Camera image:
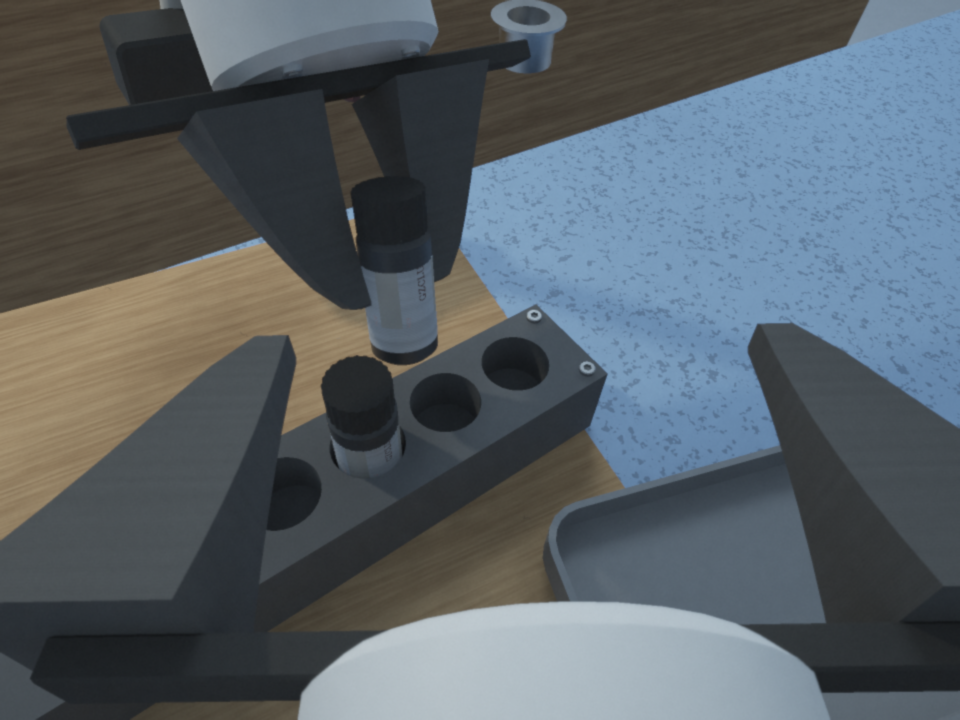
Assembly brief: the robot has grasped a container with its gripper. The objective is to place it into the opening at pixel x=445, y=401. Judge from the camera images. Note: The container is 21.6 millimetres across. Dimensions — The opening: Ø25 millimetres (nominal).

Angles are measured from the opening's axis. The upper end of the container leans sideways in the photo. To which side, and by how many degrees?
Left, 2°

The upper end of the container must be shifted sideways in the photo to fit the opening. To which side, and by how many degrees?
Right, 2°

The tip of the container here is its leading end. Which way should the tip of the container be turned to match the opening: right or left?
Left

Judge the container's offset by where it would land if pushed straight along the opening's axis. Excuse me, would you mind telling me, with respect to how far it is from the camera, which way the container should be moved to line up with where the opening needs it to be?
Nearer the camera

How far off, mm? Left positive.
12.9 mm

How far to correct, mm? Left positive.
-12.9 mm

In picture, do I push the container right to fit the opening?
Yes

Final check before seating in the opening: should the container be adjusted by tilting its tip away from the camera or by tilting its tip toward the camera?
It should be adjusted by tilting its tip 16° away from the camera.

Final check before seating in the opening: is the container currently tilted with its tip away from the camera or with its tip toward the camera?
It is tilted with its tip 16° toward the camera.

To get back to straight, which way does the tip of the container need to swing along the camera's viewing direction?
Away from the camera
